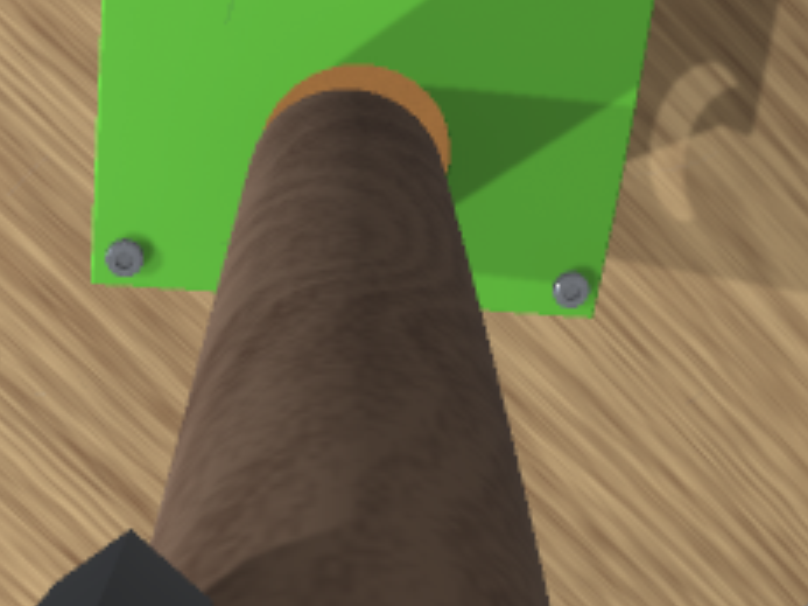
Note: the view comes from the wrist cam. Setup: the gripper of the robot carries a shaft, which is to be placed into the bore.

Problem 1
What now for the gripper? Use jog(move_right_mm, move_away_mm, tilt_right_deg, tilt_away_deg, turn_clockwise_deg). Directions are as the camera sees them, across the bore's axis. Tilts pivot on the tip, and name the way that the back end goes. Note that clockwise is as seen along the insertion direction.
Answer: jog(2.7, -1.0, 4, 5, 0)
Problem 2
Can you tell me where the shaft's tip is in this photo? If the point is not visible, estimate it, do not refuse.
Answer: (346, 185)
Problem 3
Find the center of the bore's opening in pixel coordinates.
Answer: (355, 158)
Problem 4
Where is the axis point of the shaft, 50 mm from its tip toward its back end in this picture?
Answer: (346, 311)
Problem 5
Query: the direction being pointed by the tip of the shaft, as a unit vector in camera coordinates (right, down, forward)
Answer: [0.11, -0.40, 0.91]
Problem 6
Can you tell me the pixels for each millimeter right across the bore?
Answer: 6.3
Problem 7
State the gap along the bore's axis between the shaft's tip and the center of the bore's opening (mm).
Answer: 7.6 mm
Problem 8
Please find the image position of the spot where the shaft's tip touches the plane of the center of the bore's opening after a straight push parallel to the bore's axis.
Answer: (341, 169)
